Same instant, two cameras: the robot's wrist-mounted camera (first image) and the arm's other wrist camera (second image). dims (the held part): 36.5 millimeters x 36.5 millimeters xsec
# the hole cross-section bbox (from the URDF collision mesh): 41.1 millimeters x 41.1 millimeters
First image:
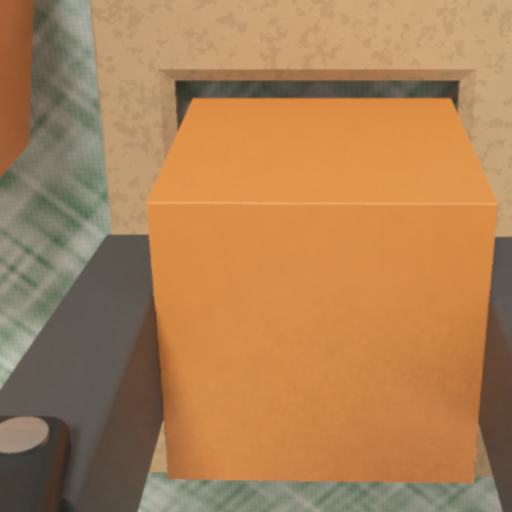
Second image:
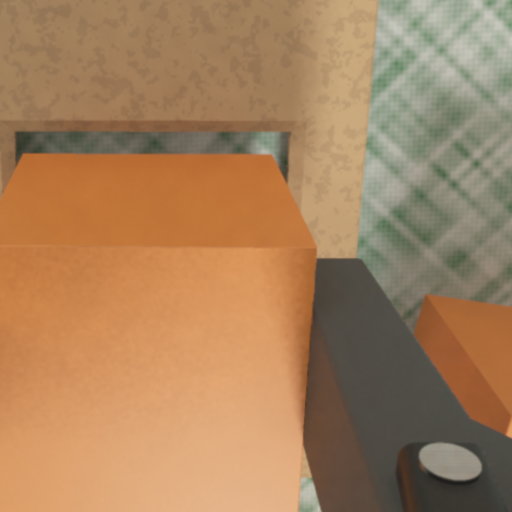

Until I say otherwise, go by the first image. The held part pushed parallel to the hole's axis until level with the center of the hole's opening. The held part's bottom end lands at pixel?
(320, 211)

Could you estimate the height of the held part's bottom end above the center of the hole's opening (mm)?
1.3 mm

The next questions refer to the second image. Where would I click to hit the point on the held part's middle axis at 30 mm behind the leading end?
(146, 366)

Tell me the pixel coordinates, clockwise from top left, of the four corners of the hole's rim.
(12, 133), (292, 134), (277, 380), (24, 378)

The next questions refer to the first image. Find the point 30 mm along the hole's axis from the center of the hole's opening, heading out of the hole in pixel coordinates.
(314, 318)

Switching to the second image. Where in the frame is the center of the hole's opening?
(151, 262)

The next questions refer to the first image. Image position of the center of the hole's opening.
(316, 213)

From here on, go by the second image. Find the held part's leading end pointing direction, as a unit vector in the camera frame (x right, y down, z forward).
[0.03, -0.32, 0.95]

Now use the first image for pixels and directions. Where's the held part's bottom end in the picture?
(320, 215)

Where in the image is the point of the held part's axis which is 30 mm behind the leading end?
(320, 321)

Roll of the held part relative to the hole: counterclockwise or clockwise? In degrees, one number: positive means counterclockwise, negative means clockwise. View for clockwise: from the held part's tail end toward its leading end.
0.0

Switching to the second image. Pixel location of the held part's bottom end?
(146, 268)

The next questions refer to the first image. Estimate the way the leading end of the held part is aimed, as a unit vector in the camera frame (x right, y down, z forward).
[0.03, -0.38, 0.92]

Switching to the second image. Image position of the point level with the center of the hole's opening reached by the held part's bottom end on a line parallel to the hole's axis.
(146, 265)

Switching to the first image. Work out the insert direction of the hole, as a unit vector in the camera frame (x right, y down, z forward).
[0.03, -0.38, 0.92]

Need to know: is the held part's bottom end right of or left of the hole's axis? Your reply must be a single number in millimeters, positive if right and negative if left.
+0.7

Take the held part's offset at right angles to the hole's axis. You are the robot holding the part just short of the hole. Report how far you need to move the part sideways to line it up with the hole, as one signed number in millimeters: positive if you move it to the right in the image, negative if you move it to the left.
-0.7 mm

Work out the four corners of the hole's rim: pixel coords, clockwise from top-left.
(172, 82), (461, 83), (444, 331), (188, 329)

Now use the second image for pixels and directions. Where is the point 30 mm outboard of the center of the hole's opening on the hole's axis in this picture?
(151, 358)
